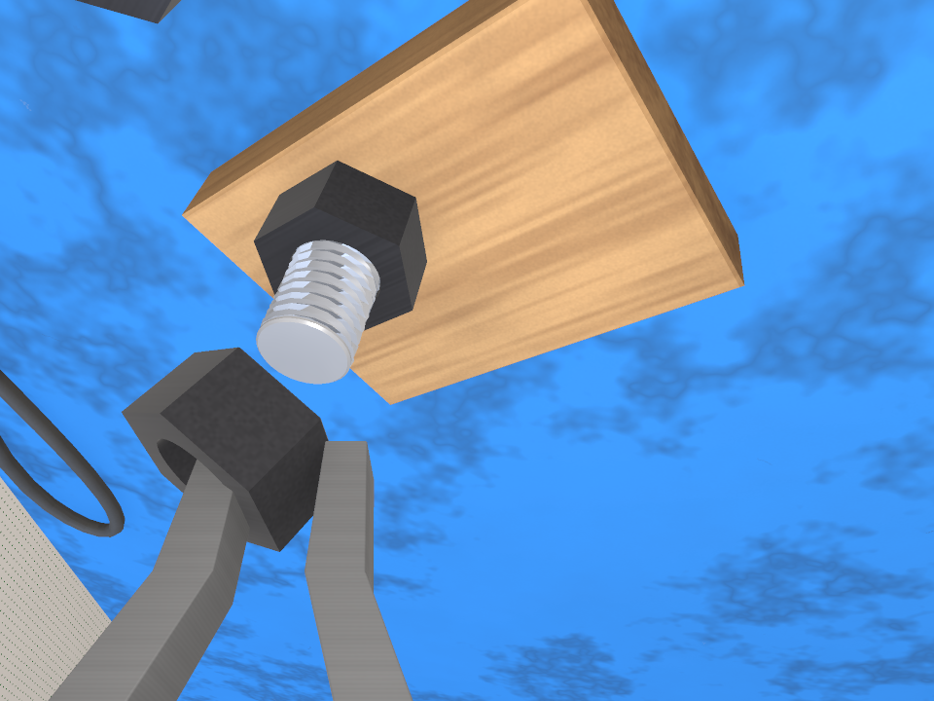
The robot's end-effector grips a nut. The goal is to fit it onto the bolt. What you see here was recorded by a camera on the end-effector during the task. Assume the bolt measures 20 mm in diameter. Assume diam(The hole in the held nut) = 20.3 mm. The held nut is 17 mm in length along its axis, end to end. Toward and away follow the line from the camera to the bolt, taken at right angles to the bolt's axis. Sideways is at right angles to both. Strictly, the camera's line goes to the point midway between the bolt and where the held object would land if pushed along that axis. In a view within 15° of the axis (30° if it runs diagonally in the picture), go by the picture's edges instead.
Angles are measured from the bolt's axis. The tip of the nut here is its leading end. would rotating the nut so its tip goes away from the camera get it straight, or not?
yes
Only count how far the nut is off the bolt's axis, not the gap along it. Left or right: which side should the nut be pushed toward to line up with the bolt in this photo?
right
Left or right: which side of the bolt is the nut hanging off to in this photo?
left
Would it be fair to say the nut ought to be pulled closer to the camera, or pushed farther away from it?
pulled
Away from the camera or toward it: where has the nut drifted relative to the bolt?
Away from it
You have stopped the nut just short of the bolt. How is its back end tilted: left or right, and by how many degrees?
Left, 22°
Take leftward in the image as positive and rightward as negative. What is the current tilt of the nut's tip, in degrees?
-22°
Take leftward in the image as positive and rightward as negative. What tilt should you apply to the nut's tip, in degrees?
22°
